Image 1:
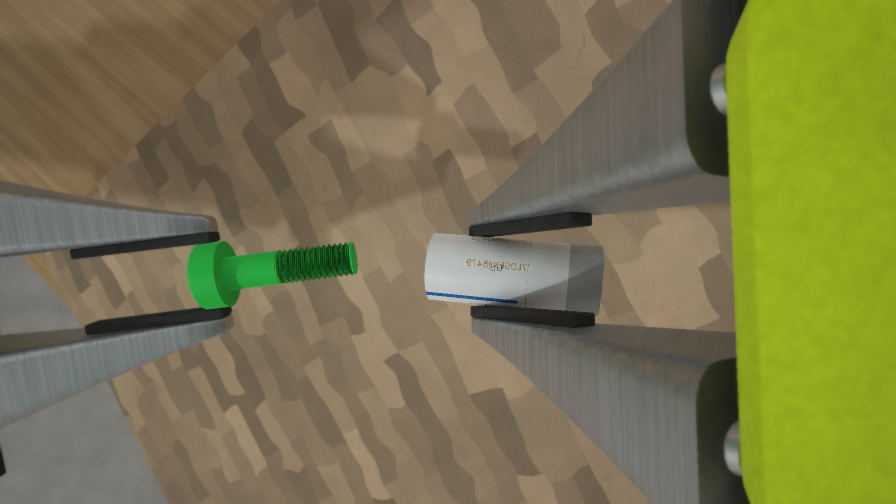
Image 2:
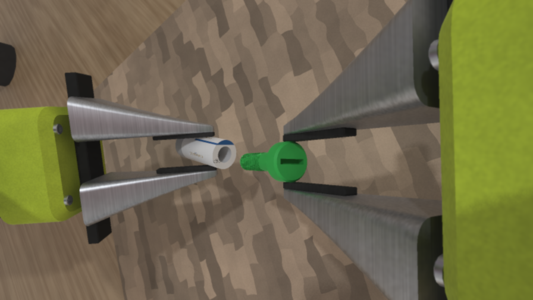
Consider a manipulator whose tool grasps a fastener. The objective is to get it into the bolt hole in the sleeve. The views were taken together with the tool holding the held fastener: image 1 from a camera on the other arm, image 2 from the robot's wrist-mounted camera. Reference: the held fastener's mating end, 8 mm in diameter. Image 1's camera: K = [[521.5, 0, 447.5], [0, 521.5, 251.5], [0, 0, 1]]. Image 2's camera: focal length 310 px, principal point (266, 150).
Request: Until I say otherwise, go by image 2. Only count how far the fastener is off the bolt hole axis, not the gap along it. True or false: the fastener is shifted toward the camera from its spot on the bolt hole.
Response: True

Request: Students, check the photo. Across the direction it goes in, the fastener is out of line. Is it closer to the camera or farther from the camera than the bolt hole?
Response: Closer

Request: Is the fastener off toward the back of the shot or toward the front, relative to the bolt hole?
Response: Toward the front

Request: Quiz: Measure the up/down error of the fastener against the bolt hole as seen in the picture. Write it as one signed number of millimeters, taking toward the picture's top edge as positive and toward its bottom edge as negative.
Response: -1 mm

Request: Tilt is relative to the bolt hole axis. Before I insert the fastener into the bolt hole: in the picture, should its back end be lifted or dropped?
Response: Dropped

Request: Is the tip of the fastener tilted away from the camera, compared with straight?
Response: Yes
